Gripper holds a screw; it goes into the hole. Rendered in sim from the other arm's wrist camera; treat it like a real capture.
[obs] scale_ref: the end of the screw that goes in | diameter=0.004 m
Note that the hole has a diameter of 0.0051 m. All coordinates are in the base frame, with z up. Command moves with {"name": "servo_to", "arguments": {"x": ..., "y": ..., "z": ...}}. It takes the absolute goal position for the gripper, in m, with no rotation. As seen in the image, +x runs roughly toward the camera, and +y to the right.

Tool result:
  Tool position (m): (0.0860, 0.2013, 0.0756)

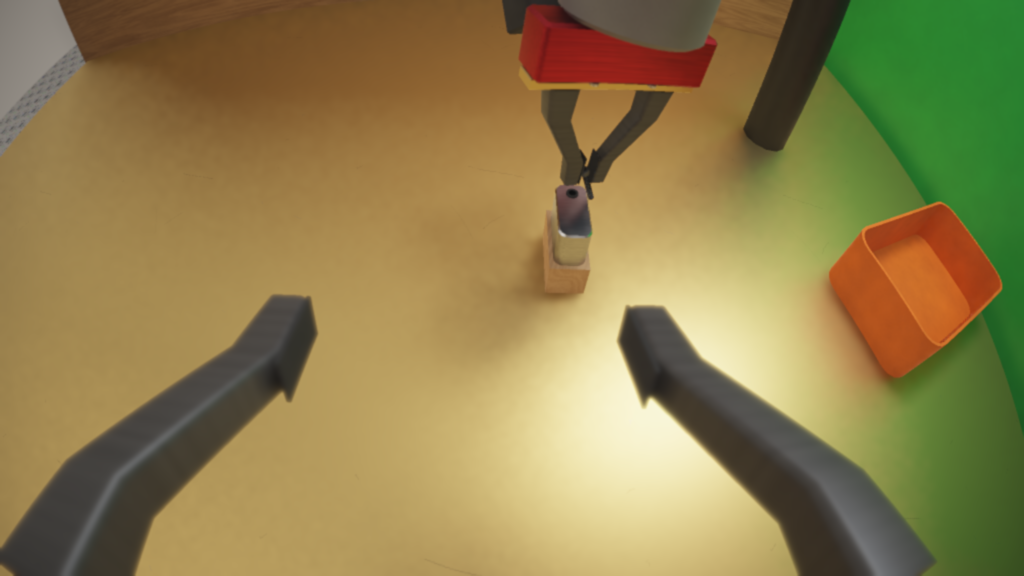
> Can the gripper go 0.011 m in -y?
{"name": "servo_to", "arguments": {"x": 0.0860, "y": 0.1903, "z": 0.0756}}

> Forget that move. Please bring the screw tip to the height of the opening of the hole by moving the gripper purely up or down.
{"name": "servo_to", "arguments": {"x": 0.0860, "y": 0.2013, "z": 0.0748}}
